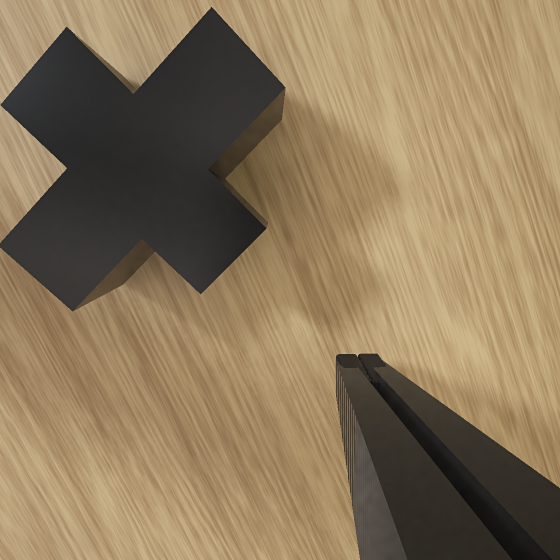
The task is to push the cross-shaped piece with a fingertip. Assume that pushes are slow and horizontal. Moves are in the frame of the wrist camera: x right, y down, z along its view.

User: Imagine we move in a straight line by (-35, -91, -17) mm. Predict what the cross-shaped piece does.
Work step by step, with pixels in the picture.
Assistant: The push goes from (356, 372) to (236, 48).
In the picture, it goes mostly up.
The center of mass is at (158, 174).
The push's line passes right of the center of mass.
Pushing up, right of the center of mass, turns it counterclockwise.
Answer: It slides, and turns counterclockwise by about 25° (seen from above).
